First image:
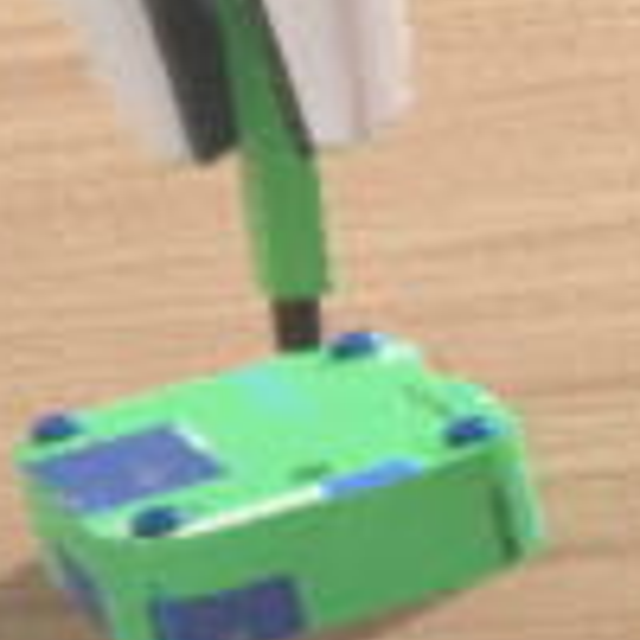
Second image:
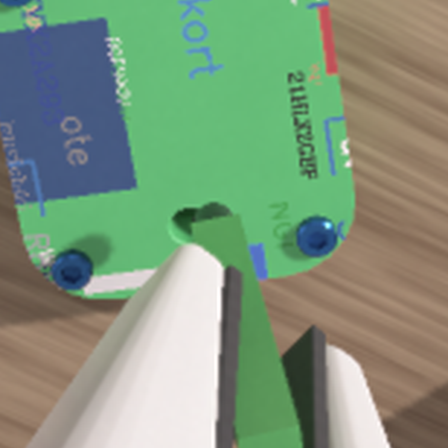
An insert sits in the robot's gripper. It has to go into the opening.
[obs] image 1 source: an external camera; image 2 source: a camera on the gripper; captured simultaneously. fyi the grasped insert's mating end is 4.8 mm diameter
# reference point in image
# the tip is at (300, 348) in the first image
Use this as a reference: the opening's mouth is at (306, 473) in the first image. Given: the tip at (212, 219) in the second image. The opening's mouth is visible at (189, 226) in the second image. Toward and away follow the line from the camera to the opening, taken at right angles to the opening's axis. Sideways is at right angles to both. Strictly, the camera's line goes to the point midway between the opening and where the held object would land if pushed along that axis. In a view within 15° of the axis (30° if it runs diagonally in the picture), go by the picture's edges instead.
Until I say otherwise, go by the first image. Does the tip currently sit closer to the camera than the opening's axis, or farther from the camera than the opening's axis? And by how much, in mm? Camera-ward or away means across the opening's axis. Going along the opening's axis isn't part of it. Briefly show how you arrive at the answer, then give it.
The first image: tip at (300, 348), opening at (306, 473)
The second image: tip at (212, 219), opening at (189, 226)
Let g be the gap along the axis, d the offset away from the first image's camera, and s the offset to the right in the first image
s ≈ 2.4 mm
In the first image it looks 12.3 mm out along the axis: 0.95 g + 0.3 d = 12.3
In the second image it looks -0.8 mm out along the axis: 0.52 g - 0.85 d + 0.04 s = -0.8
Solving: g = 10.6 mm, d = 7.5 mm
Answer: 7.5 mm farther
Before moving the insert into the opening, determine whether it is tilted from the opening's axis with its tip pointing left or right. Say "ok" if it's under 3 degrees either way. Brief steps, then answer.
Tip at (300, 348)
20 mm back along its center line: (276, 153)
If it were straight, that would be at (251, 159)
The difference has a component of 25.5 px right
At about 10.55 px/mm, that's 25.5 / 10.55 = 2.4 mm
Its rear end leans asin(2.4 / 20) = 7° that way, so its tip points left
Answer: Left
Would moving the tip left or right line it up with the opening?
Left
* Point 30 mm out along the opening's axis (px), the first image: (232, 188)
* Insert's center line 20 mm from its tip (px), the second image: (236, 315)
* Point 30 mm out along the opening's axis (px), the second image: (186, 376)
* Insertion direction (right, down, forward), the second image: [-0.01, -0.29, 0.96]
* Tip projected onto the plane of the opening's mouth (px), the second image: (212, 174)
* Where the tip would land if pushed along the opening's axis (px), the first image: (326, 446)
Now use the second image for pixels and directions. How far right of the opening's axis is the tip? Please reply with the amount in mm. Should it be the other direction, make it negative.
2.8
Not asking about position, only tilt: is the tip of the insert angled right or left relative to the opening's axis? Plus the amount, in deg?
7 degrees left
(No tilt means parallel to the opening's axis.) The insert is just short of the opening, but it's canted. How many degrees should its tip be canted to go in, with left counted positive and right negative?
-7°
